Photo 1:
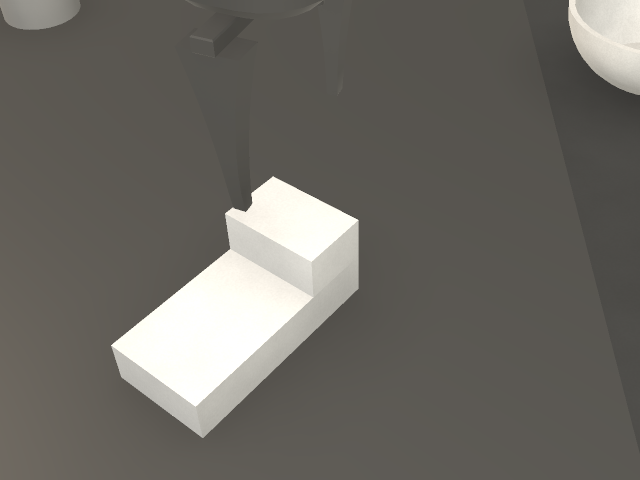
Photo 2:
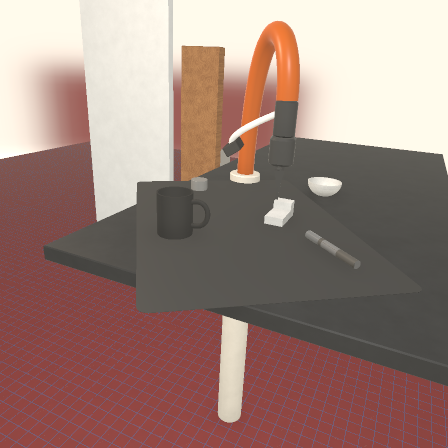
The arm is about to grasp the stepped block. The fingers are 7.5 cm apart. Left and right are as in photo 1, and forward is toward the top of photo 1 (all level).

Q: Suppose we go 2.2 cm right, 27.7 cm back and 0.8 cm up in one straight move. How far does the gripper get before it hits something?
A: All the way
